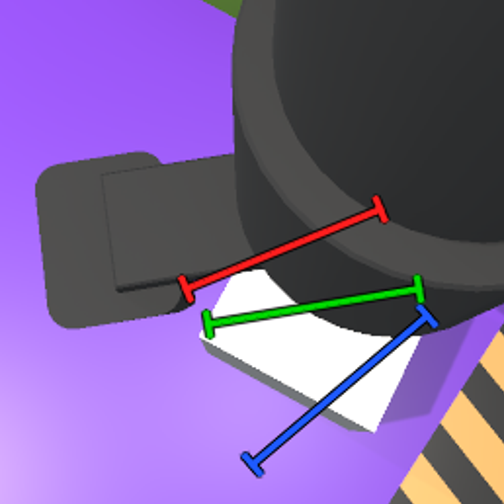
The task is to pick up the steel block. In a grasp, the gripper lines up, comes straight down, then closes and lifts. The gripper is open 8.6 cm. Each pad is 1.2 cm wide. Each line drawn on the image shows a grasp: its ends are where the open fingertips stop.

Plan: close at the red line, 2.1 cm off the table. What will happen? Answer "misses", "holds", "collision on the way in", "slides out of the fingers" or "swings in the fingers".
slides out of the fingers
